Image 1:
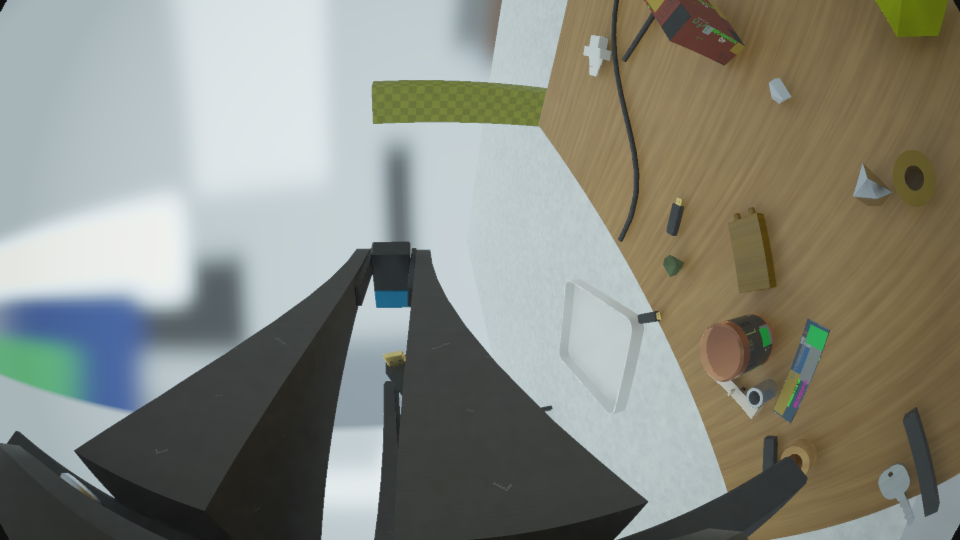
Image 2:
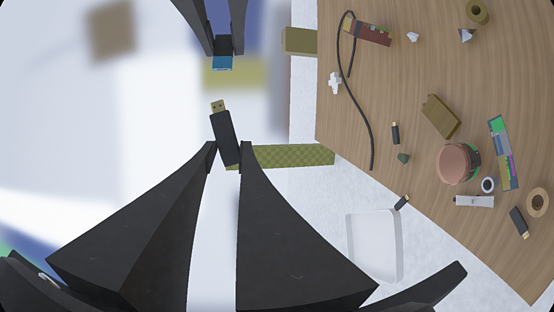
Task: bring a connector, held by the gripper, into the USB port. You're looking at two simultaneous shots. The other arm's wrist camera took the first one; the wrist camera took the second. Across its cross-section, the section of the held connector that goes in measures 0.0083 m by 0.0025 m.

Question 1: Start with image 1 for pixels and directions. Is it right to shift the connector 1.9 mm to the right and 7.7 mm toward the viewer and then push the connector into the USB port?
No. That move goes the wrong way. Swing the connector's back end 16° to the left, pivoting on its tip. Shift the connector 1.9 mm to the right and 7.7 mm away from the viewer. Then push it straight in.
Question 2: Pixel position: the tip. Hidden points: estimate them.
[392, 354]
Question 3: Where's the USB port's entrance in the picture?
[393, 301]
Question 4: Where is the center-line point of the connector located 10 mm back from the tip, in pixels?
[401, 367]
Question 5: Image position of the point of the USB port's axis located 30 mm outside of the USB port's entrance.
[397, 350]
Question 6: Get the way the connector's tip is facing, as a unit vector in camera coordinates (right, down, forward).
[-0.15, -0.73, -0.66]
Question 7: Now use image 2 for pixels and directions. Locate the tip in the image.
[216, 101]
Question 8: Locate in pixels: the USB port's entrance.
[222, 69]
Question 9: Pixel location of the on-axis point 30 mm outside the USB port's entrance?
[220, 116]
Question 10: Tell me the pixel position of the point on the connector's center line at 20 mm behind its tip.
[225, 134]
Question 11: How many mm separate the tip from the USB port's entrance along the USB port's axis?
21.4 mm
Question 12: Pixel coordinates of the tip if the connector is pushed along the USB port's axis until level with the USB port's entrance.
[218, 66]
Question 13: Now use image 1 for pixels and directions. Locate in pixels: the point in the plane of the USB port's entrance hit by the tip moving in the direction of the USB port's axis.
[389, 317]
